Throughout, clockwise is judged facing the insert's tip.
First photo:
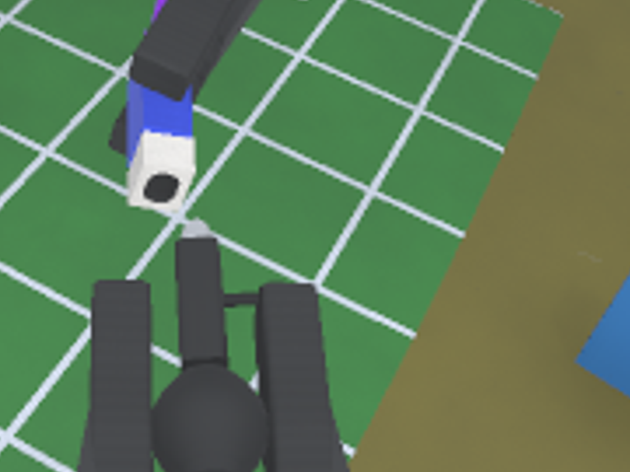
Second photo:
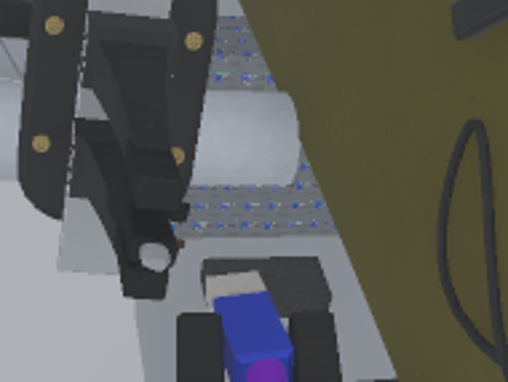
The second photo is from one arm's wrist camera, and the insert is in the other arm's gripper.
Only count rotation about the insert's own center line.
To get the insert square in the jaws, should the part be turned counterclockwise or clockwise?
Counterclockwise
